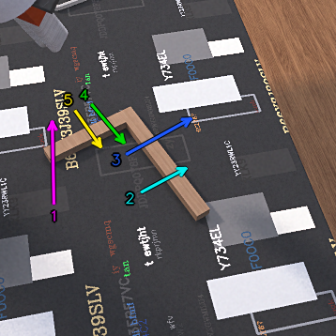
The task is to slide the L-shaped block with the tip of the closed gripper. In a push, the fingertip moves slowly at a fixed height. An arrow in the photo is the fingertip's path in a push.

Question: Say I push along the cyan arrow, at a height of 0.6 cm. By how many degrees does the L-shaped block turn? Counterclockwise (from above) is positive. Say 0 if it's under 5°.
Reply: 20
